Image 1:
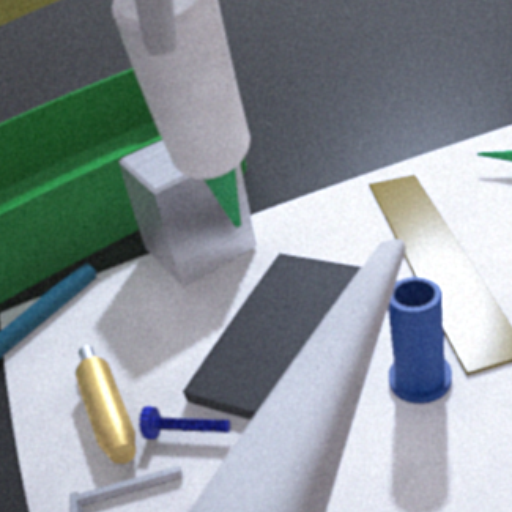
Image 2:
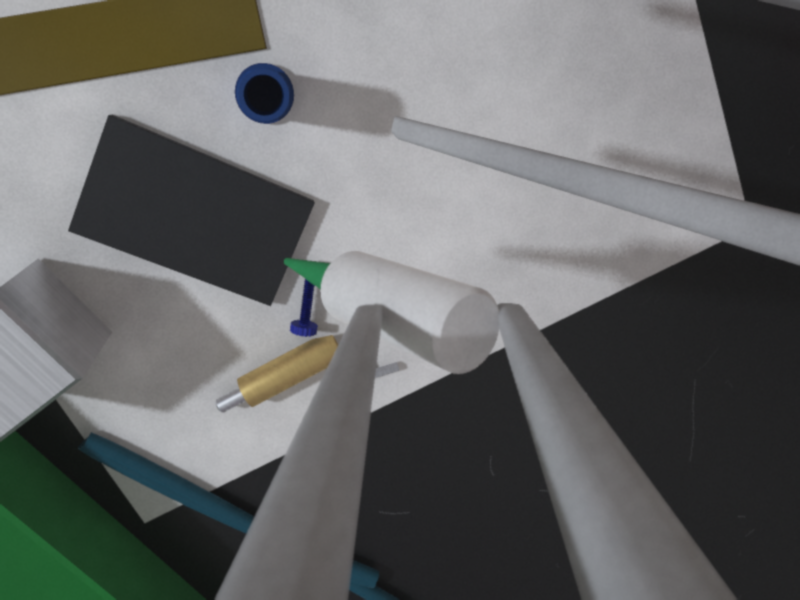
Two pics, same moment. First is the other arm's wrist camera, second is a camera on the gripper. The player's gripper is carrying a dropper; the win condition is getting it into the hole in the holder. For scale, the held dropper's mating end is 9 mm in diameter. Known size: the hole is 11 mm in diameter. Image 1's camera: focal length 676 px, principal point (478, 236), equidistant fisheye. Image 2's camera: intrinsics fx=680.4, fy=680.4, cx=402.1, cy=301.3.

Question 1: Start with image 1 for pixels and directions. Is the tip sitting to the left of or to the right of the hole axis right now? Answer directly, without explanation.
left
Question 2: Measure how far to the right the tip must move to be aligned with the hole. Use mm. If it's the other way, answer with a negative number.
40
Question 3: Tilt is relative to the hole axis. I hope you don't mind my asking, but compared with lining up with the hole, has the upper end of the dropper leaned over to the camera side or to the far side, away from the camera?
Camera side
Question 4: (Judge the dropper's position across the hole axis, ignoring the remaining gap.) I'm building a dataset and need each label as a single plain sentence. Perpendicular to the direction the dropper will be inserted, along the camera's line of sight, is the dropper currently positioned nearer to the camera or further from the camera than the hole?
It is positioned nearer to the camera.
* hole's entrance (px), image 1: (414, 293)
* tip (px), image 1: (237, 224)
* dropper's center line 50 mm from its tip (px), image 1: (187, 76)
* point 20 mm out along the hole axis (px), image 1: (410, 230)
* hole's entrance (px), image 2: (263, 95)
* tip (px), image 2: (286, 261)
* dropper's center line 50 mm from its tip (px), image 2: (404, 306)
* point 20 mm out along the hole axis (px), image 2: (263, 96)
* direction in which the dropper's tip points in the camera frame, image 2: [-0.59, -0.22, 0.77]
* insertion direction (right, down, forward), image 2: [-0.18, -0.30, 0.94]
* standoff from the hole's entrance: 30 mm
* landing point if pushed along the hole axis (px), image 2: (284, 236)
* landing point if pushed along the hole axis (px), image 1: (262, 321)
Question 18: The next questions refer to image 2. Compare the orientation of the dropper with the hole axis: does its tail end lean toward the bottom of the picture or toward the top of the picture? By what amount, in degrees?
up, 1 degree
